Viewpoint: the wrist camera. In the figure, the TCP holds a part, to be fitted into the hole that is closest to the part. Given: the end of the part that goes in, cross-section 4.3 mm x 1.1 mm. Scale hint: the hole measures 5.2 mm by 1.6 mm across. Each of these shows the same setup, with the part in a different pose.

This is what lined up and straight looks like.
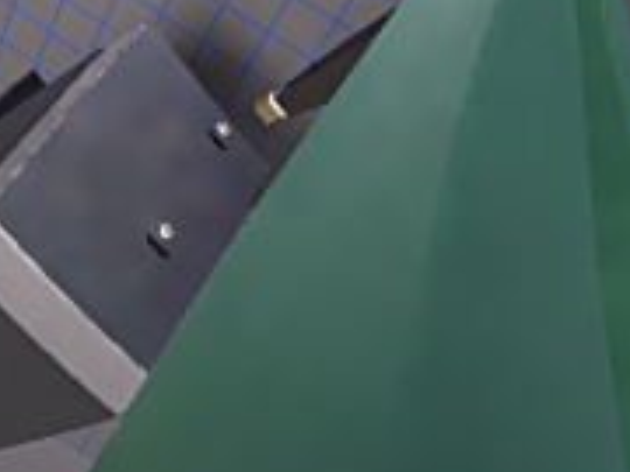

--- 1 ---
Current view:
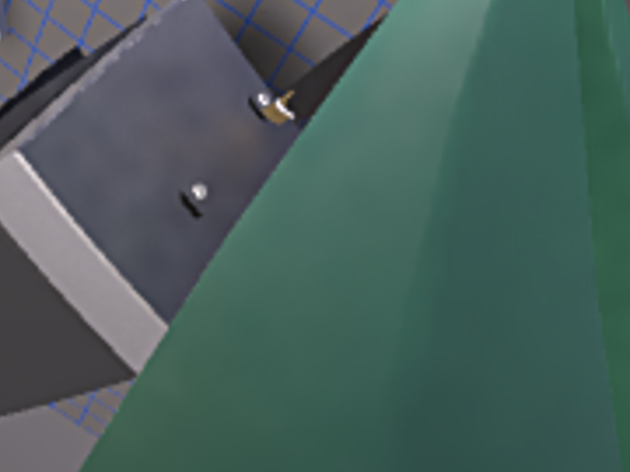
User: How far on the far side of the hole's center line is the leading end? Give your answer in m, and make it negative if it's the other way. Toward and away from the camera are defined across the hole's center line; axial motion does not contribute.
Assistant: -0.0011
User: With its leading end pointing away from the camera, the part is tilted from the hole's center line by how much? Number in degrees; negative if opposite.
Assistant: +0.5
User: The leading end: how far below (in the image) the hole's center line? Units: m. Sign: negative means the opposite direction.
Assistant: +0.0023
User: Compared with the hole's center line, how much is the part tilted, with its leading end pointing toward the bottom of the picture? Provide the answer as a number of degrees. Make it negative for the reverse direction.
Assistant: +1.7
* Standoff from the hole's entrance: 0.0027 m

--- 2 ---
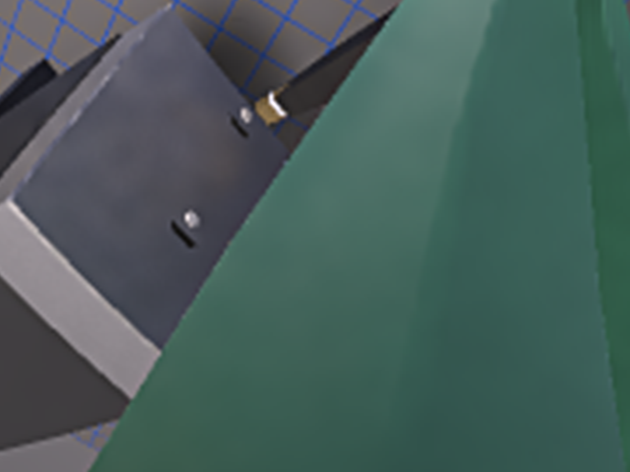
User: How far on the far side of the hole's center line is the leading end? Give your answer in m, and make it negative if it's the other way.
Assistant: +0.0001
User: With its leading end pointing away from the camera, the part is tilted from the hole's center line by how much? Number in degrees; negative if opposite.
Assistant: +0.1
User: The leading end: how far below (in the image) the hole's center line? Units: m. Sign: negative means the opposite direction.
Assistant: +0.0001
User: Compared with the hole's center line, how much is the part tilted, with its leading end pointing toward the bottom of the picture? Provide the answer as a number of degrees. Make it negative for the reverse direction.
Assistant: 0.0
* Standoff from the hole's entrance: 0.0050 m

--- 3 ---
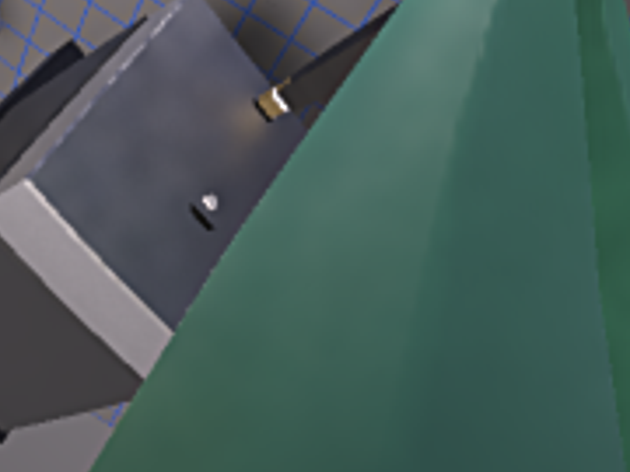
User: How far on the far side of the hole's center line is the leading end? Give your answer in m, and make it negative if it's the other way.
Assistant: 0.0000
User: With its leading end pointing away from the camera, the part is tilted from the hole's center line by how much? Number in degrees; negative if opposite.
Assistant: -0.3
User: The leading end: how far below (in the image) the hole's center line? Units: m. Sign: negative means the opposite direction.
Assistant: -0.0002
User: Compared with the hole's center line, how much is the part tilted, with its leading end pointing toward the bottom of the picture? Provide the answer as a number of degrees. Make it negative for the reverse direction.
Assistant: 0.0
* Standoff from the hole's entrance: 0.0009 m

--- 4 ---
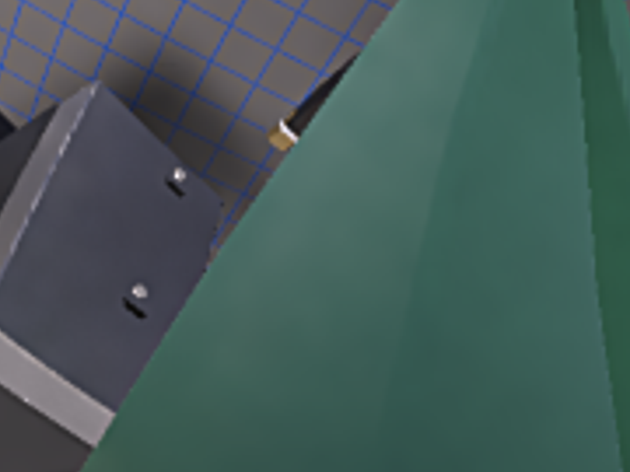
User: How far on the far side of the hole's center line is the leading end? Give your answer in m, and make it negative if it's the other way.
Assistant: -0.0032
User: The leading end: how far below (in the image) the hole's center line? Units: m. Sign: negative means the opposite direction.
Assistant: +0.0013
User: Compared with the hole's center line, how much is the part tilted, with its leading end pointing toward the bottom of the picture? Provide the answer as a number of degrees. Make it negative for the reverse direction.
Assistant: +5.5
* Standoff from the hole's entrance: 0.0251 m

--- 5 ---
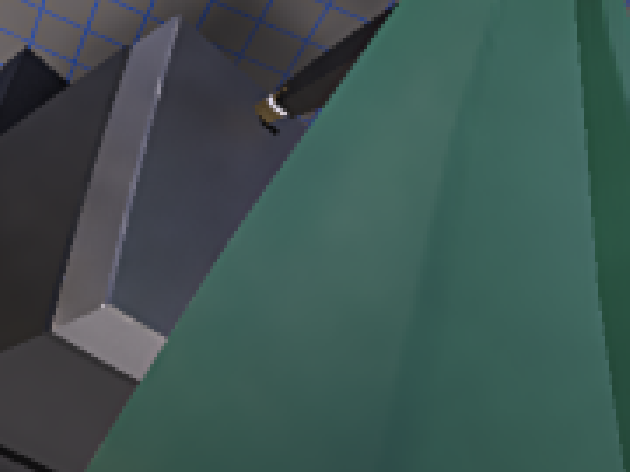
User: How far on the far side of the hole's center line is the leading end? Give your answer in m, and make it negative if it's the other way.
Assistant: -0.0012
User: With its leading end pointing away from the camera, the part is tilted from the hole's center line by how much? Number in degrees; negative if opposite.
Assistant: -0.5
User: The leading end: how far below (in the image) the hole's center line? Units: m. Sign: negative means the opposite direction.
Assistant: -0.0019
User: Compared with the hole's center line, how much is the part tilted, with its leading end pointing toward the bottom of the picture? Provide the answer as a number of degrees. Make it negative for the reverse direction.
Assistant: -0.8
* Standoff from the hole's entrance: 0.0008 m

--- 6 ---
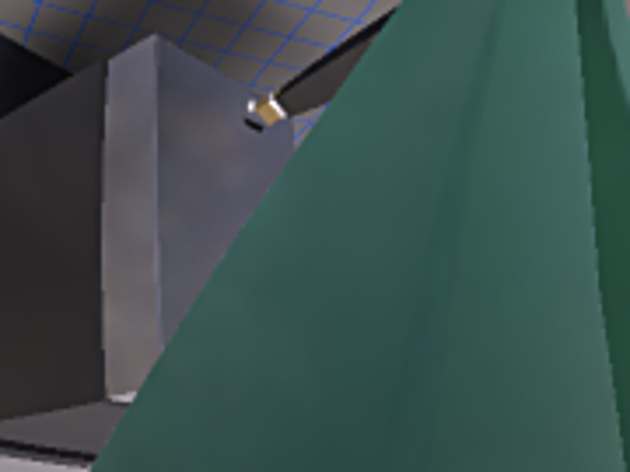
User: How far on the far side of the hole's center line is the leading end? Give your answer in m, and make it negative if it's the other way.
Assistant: -0.0025
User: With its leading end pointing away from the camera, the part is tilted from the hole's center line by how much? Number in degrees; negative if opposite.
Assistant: -1.3
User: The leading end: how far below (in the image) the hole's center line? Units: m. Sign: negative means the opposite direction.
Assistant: -0.0008
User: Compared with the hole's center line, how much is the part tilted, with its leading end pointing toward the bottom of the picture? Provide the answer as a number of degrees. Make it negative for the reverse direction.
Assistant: +3.2
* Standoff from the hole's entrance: 0.0041 m

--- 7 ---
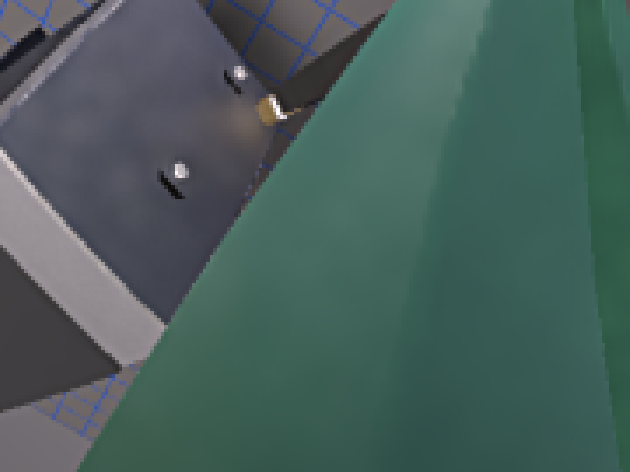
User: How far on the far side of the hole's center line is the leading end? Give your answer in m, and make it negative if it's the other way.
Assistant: +0.0020
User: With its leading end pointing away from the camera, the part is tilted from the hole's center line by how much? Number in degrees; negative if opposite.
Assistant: 0.0
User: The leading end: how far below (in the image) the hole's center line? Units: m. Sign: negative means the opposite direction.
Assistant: +0.0061
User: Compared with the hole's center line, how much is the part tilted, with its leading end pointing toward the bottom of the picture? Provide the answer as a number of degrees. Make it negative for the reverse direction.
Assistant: 0.0
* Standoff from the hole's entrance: 0.0006 m
